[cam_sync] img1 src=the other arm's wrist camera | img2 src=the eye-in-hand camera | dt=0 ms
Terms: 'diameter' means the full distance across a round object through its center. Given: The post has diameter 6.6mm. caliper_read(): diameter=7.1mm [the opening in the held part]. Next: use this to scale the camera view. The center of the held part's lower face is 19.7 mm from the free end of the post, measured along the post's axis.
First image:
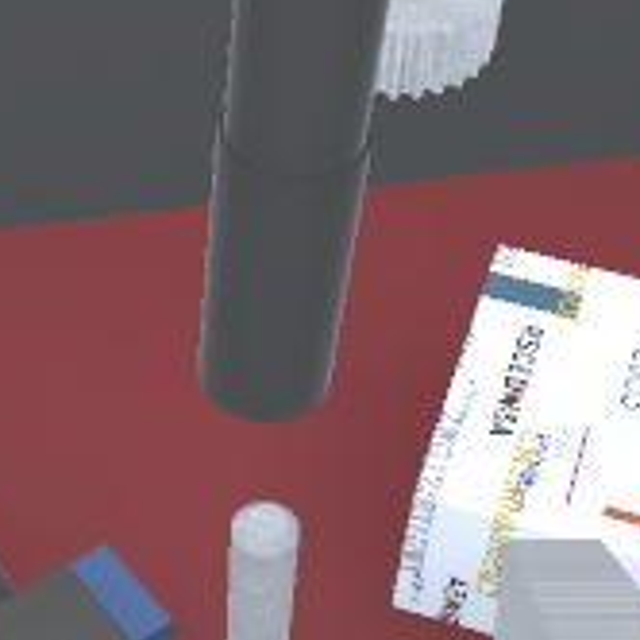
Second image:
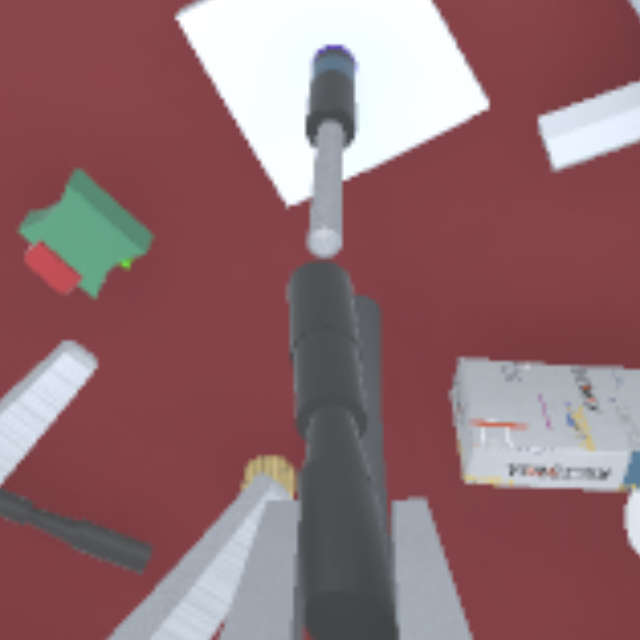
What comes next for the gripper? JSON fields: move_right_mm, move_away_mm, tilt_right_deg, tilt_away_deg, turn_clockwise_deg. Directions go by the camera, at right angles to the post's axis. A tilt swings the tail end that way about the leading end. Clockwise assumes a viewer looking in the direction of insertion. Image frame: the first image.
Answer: {"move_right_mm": 1.1, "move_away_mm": -0.5, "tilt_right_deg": -3, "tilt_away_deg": -2, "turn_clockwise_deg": 0}
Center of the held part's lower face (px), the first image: [263, 375]
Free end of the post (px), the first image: [266, 521]
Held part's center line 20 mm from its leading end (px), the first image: [288, 184]
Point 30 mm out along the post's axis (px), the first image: [282, 292]
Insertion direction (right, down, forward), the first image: [-0.03, 0.55, 0.83]
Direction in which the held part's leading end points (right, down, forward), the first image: [-0.07, 0.59, 0.81]
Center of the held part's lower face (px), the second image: [319, 286]
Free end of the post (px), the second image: [324, 246]
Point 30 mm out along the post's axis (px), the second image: [320, 319]
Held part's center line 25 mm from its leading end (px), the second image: [325, 356]
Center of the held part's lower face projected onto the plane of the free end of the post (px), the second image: [322, 241]
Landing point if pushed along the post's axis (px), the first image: [254, 516]
